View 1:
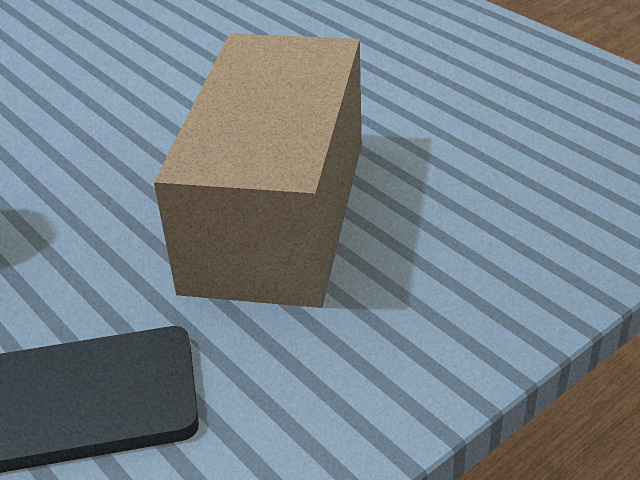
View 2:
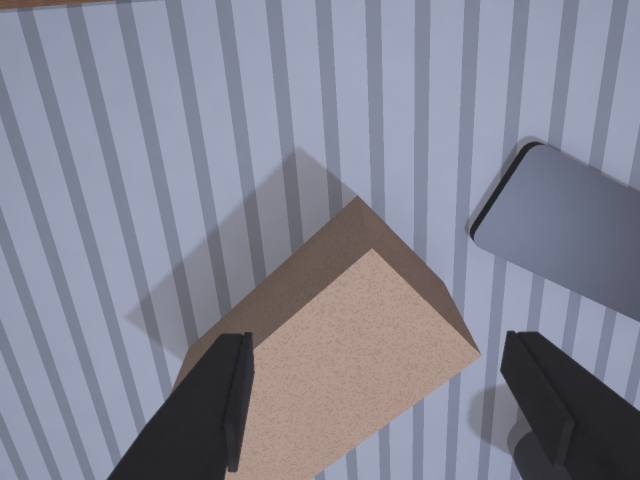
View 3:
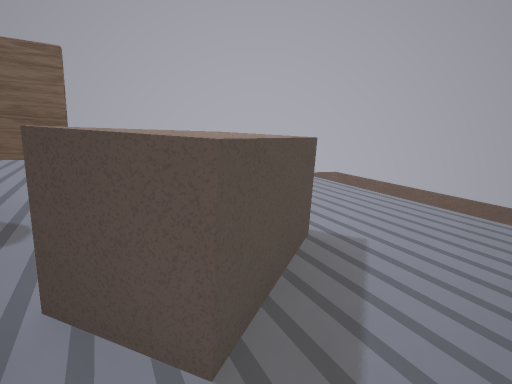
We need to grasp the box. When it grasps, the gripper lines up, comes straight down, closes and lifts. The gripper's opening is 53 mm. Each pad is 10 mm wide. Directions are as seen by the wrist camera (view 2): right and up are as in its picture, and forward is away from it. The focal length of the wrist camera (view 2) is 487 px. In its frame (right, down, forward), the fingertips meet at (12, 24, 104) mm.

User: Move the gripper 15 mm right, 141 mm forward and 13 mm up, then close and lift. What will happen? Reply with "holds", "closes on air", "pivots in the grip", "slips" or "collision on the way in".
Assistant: closes on air
